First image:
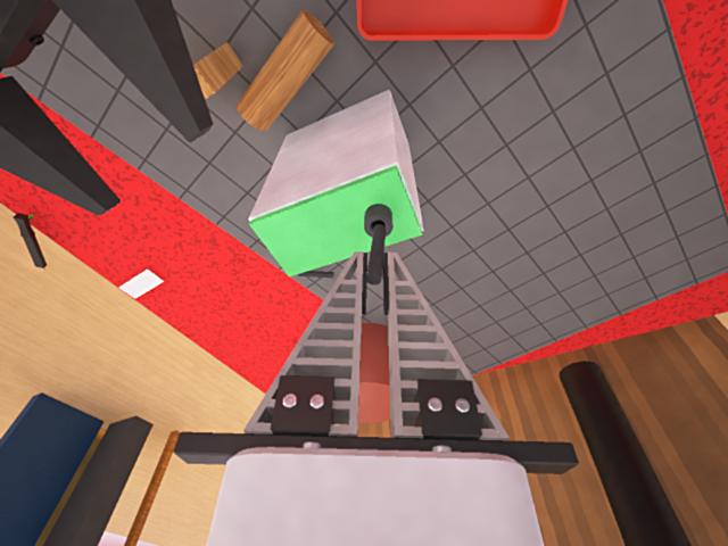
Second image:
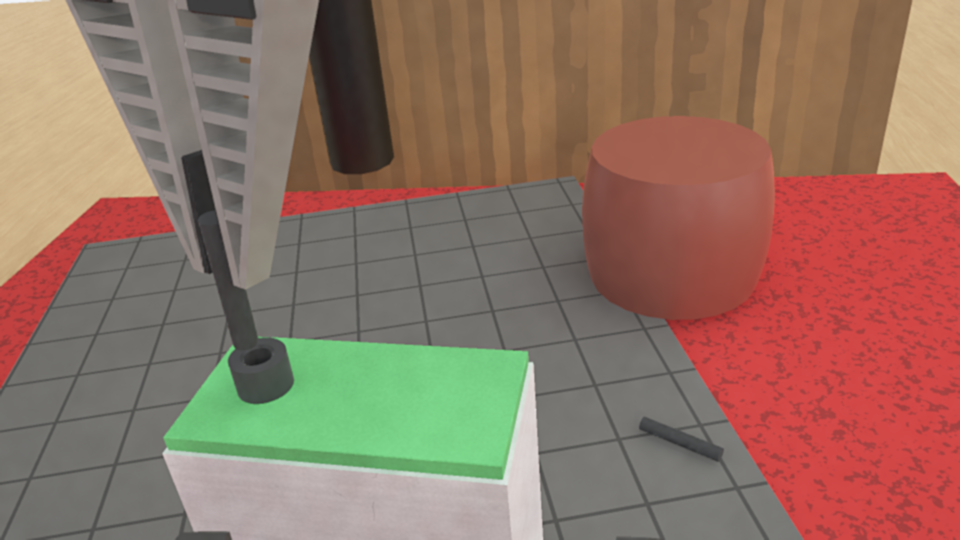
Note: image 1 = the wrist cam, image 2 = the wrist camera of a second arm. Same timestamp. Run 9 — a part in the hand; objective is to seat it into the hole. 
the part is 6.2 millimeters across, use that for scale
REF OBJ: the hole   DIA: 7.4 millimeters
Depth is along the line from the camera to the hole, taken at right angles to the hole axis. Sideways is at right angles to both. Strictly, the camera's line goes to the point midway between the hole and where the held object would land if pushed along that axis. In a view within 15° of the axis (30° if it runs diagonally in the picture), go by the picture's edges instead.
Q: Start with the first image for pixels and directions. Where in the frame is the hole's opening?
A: [378, 226]
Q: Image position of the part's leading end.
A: [379, 230]
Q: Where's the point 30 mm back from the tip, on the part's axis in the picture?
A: [375, 270]
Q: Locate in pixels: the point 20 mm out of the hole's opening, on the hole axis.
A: [379, 252]
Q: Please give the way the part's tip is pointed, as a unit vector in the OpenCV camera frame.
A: [0.10, -0.65, 0.75]
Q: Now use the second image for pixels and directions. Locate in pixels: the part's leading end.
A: [245, 342]
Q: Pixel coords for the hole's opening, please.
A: [257, 354]
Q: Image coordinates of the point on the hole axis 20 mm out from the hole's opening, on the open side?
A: [237, 288]
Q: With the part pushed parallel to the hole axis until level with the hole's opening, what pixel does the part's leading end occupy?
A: [250, 358]
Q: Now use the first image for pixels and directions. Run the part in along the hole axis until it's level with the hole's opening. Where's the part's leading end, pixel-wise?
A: [379, 224]
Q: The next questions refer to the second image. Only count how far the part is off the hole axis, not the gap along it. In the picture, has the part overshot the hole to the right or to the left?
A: It has overshot to the left.
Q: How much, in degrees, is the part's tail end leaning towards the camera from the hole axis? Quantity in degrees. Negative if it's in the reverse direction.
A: 5
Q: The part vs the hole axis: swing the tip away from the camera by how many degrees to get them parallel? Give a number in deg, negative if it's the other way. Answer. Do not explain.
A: -5
